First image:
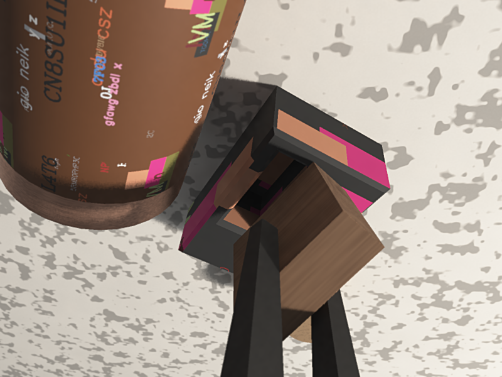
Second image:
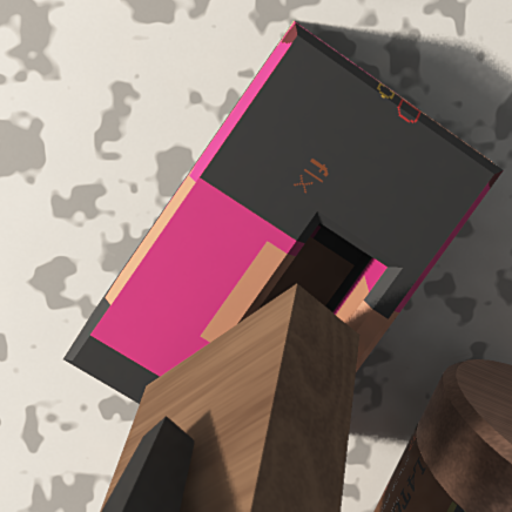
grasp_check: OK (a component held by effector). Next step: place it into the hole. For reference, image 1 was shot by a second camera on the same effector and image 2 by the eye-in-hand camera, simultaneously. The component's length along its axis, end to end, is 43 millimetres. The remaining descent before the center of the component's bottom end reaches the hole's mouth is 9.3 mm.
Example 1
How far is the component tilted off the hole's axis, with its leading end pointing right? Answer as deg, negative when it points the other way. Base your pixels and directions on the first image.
-6.6
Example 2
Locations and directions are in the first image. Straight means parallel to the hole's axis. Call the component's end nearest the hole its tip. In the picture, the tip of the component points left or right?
left
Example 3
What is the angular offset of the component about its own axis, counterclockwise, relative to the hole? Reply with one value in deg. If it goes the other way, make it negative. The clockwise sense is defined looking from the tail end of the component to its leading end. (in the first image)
-11.5
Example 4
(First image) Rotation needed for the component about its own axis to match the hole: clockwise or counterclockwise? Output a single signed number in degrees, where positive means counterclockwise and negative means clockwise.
+11.5
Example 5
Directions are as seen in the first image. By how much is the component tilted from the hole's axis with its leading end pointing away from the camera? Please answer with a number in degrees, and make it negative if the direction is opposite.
+24.4
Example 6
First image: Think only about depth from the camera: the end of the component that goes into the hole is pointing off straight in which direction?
Away from the camera
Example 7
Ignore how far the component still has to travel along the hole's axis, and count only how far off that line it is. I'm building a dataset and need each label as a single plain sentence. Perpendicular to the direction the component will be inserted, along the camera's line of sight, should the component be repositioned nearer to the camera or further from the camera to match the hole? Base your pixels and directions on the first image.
It should be repositioned further from the camera.
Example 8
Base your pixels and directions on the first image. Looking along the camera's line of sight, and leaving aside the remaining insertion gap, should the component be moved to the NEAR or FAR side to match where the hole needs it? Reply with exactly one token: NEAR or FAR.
FAR
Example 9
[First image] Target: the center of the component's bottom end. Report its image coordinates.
(288, 217)
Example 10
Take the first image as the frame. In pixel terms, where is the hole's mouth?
(267, 201)
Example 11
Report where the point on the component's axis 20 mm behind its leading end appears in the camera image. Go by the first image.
(295, 243)
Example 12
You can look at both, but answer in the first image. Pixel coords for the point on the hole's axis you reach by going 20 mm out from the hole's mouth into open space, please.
(263, 243)
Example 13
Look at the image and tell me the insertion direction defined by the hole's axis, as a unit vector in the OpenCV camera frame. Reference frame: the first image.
[0.09, -0.69, 0.72]
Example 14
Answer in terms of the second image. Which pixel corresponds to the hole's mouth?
(293, 333)
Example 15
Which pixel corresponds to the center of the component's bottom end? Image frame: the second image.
(249, 360)
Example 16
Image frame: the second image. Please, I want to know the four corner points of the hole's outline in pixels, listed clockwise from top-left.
(320, 225), (388, 270), (267, 437), (198, 396)
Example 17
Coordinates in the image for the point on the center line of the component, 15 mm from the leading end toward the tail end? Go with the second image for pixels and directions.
(232, 429)
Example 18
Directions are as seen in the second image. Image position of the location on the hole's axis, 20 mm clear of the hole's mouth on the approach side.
(293, 379)
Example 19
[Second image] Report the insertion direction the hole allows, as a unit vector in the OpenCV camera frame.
[-0.10, -0.18, 0.98]
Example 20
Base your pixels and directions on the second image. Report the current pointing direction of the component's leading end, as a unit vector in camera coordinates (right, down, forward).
[0.07, -0.56, 0.83]
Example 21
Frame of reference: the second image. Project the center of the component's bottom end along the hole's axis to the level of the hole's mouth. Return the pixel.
(251, 340)
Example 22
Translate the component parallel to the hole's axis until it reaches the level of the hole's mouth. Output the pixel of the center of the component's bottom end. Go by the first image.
(288, 198)
